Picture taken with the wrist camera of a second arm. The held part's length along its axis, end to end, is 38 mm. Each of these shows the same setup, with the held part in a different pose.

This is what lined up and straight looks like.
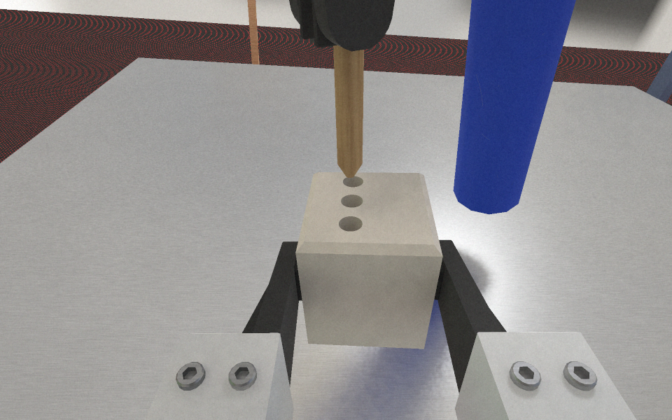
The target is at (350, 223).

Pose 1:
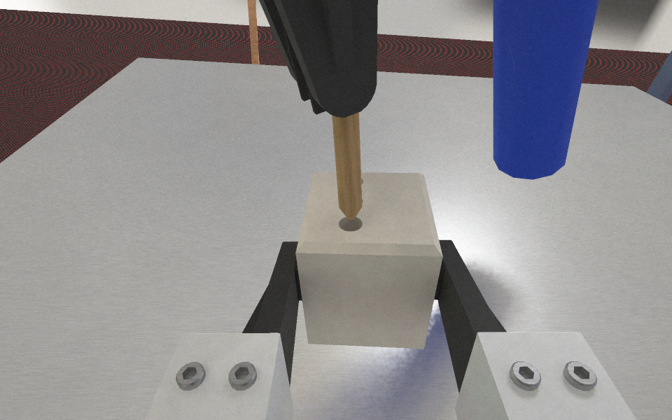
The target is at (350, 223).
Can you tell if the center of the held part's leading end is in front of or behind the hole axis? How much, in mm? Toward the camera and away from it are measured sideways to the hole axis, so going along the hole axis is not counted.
in front, 1 mm

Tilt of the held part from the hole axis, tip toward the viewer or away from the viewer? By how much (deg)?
toward, 5°

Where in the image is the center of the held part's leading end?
(351, 217)

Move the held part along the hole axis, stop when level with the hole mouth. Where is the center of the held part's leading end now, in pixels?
(351, 227)

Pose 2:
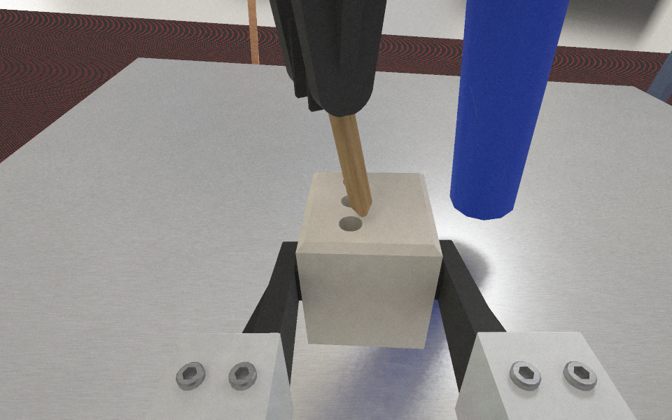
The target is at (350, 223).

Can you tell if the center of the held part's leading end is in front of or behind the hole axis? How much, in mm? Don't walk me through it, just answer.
behind, 1 mm

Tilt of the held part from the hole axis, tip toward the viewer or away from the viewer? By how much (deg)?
toward, 7°

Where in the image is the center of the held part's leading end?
(363, 214)

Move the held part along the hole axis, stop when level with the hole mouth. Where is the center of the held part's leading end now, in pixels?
(363, 222)

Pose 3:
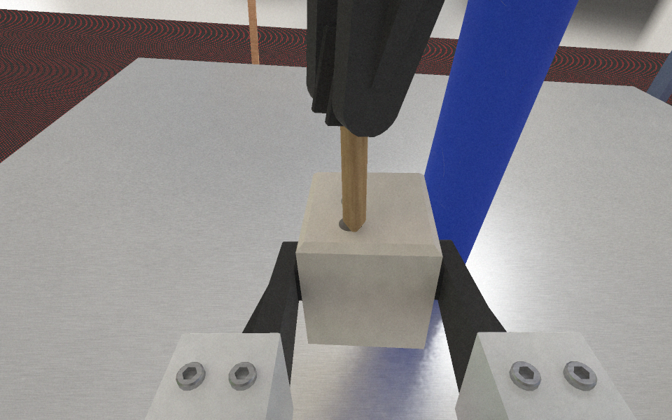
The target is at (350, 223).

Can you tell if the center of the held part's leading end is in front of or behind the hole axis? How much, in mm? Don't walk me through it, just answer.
in front, 2 mm

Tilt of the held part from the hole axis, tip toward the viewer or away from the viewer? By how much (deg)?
0°

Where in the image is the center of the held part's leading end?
(354, 229)

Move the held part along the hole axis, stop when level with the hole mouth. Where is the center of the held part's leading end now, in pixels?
(354, 229)

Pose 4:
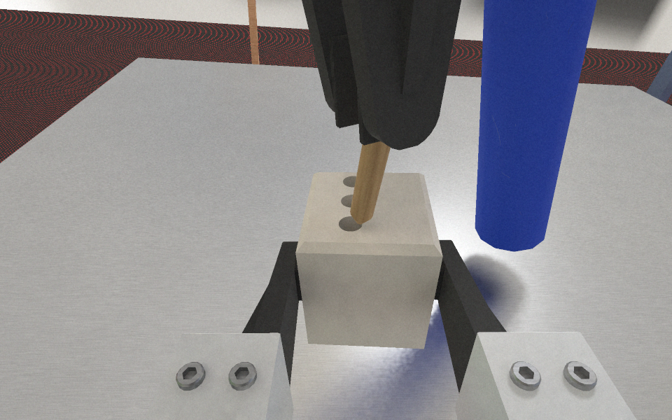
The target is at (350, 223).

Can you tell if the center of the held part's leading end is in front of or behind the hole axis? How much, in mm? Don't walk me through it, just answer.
in front, 1 mm

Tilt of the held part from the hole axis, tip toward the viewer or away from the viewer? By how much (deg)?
away, 12°

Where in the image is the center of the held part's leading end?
(359, 221)

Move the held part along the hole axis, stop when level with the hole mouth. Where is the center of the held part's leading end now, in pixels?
(359, 225)

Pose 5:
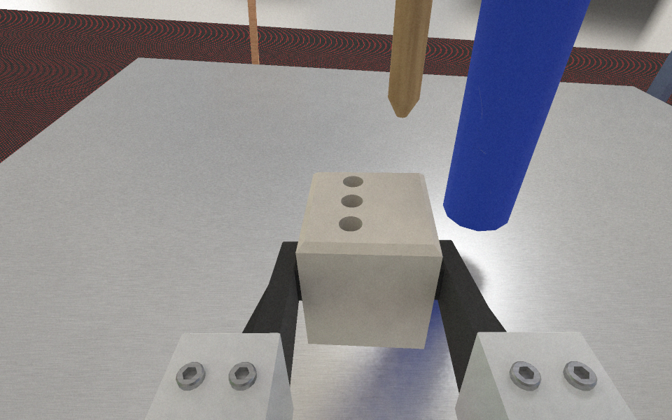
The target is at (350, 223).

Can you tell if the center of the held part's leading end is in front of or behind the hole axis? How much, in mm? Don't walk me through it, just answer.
in front, 6 mm

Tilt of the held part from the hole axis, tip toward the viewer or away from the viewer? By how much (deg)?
toward, 2°

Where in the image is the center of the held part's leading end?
(401, 115)

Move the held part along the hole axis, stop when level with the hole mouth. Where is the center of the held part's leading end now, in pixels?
(391, 241)

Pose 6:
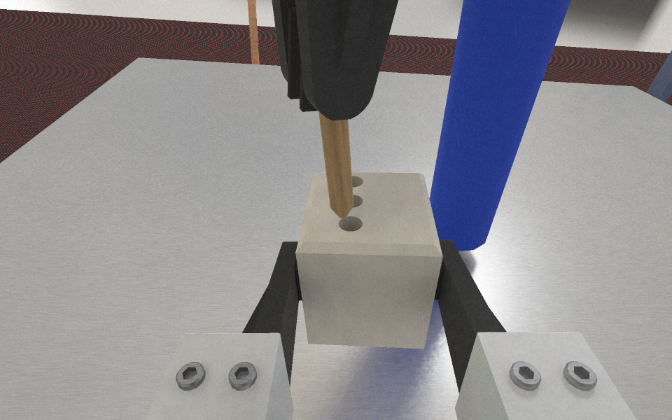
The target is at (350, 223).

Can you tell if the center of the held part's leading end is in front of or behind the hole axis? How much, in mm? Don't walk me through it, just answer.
in front, 1 mm

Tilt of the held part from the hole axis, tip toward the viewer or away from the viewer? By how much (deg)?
away, 2°

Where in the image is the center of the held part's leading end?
(342, 215)

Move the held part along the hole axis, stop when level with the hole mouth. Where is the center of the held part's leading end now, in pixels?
(343, 227)

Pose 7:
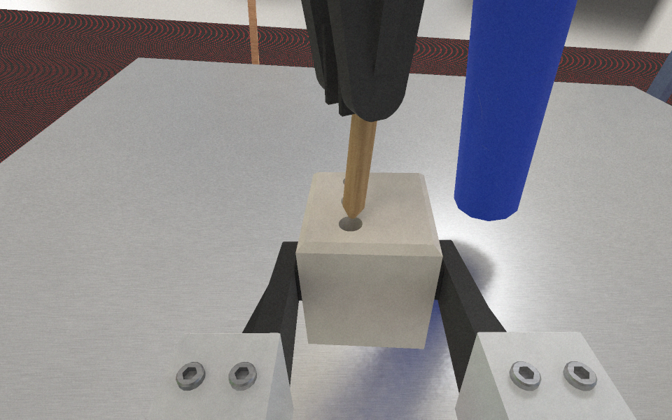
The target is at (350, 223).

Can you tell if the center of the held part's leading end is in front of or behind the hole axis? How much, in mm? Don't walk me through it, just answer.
behind, 2 mm

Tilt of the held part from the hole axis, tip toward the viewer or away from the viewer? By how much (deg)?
toward, 3°

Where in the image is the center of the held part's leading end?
(352, 216)

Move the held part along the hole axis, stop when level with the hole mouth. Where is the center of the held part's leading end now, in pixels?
(352, 218)
